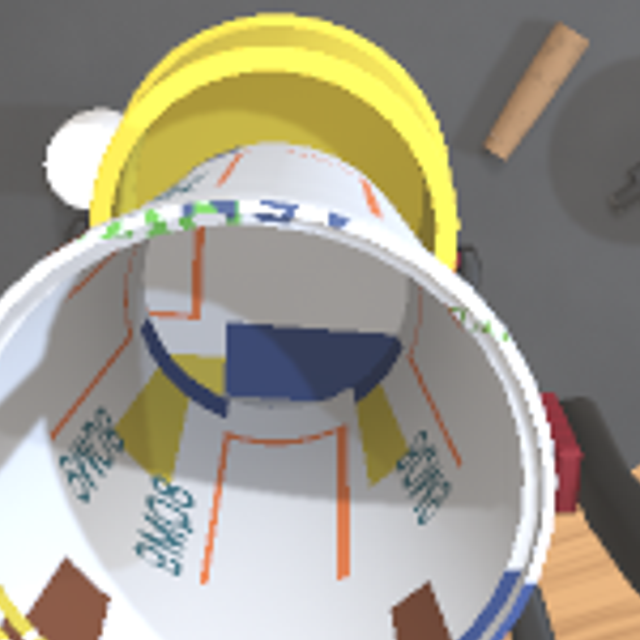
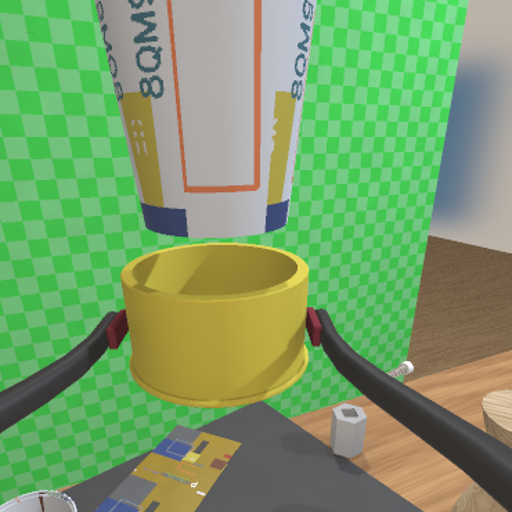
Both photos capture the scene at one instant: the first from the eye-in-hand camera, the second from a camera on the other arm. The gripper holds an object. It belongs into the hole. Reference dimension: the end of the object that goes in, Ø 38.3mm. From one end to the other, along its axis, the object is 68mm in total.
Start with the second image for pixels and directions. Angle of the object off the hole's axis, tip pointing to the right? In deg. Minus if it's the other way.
0
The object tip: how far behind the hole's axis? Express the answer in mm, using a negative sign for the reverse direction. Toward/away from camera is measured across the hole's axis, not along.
-2.7
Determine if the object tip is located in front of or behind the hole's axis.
in front
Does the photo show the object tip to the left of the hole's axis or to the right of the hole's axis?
right
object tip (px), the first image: (276, 284)
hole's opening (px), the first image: (273, 240)
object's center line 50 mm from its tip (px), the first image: (257, 426)
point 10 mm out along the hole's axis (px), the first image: (271, 258)
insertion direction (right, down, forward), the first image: [-0.01, -0.42, 0.91]
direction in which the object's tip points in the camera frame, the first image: [-0.01, -0.42, 0.91]
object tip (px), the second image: (217, 221)
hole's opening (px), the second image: (216, 265)
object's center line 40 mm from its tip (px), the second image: (209, 43)
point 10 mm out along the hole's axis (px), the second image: (214, 231)
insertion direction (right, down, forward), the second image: [0.01, 0.89, 0.45]
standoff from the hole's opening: 13.4 mm
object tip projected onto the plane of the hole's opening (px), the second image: (219, 268)
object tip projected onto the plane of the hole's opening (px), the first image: (279, 258)
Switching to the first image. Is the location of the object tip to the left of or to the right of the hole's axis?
right
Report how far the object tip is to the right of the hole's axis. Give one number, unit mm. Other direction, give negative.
1.2
